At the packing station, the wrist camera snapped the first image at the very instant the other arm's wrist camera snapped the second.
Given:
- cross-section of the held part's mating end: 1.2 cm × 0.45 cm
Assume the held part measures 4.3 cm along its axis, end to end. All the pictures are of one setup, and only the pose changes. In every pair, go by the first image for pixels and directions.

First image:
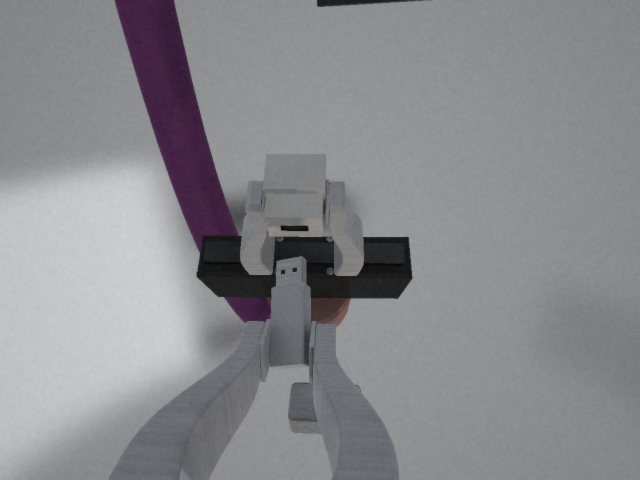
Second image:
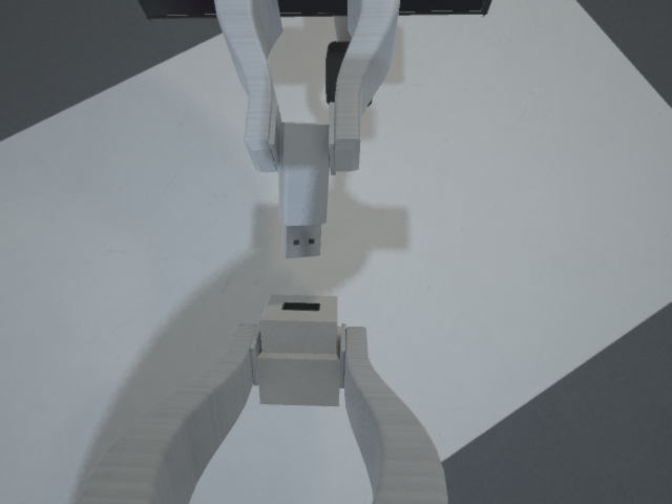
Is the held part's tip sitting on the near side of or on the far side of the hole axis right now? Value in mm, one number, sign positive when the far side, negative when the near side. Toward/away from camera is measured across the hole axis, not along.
-4.1
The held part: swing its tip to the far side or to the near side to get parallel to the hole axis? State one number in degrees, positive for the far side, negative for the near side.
0
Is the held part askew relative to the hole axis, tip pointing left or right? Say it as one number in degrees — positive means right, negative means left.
-2
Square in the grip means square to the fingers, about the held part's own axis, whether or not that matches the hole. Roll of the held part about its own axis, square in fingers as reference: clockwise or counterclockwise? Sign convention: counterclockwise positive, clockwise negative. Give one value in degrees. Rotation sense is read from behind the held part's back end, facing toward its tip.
22
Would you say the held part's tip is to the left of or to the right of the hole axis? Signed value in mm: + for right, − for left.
-0.5
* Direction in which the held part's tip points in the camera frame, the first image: [-0.03, -0.90, 0.44]

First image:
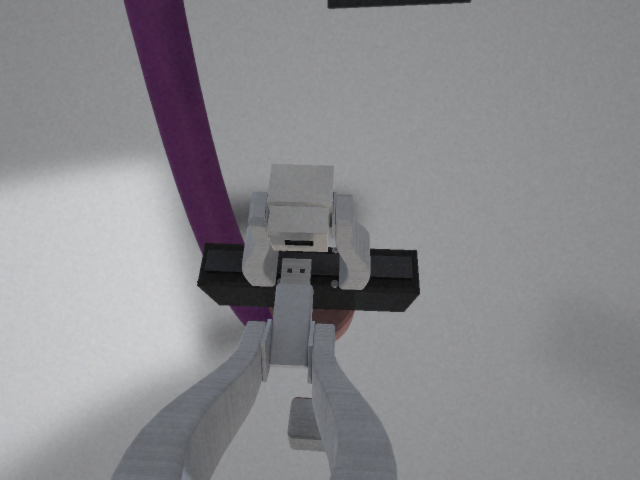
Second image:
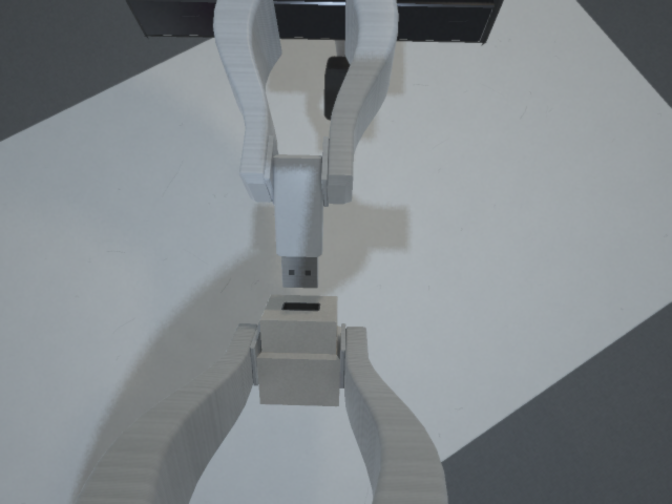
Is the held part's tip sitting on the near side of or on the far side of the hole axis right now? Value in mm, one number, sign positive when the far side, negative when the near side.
0.0
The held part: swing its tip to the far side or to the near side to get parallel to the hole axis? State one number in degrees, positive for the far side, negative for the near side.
0
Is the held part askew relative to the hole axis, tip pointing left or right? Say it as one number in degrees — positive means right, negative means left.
0
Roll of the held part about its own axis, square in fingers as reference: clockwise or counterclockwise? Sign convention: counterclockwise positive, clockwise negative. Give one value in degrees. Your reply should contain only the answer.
0
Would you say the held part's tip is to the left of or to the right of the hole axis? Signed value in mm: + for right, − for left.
0.0
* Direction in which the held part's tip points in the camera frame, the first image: [0.04, -0.89, 0.45]

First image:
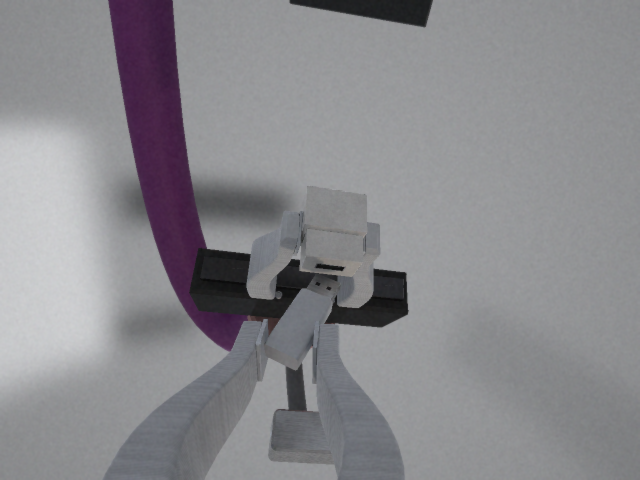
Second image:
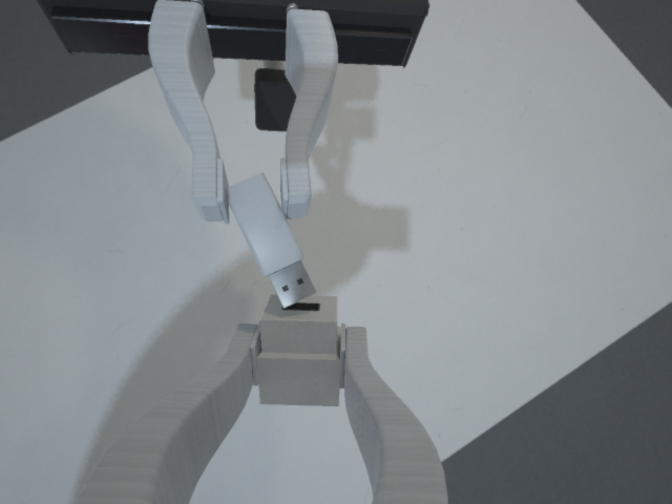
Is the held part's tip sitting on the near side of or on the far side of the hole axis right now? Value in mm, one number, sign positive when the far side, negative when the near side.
4.3
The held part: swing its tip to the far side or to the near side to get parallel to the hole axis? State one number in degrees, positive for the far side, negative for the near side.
-24
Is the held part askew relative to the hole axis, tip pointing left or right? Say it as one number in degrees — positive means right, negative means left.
22
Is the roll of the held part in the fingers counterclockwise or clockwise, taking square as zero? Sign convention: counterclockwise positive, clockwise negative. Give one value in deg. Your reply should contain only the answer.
-5
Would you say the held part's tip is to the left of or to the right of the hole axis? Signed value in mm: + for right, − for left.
-0.6
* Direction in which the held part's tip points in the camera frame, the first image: [0.42, -0.57, 0.71]
